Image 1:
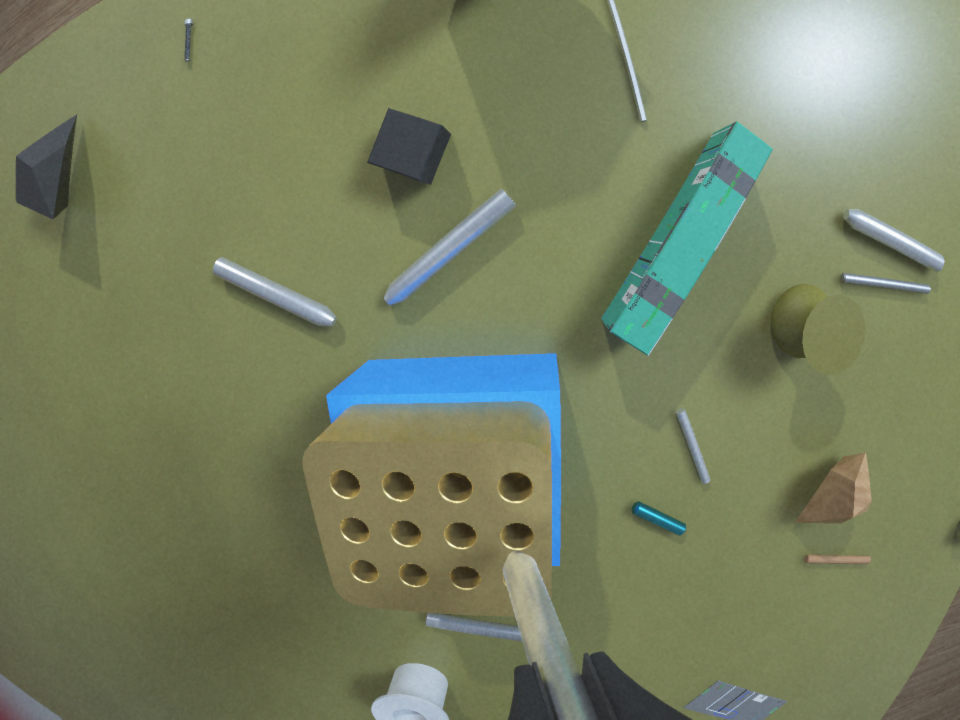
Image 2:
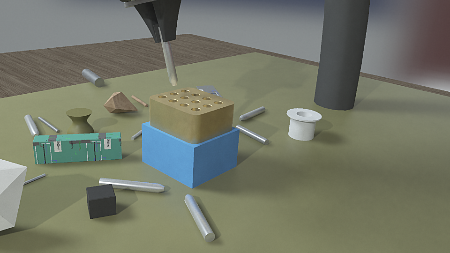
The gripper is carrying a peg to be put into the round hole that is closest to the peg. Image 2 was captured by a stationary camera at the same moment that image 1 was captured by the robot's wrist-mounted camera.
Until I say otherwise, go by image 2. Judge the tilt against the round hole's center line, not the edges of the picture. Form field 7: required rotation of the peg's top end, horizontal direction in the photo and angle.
Right, 13°

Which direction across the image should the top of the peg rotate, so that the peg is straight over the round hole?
Right

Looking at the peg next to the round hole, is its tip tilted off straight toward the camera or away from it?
Its tip is tilted off toward the camera.
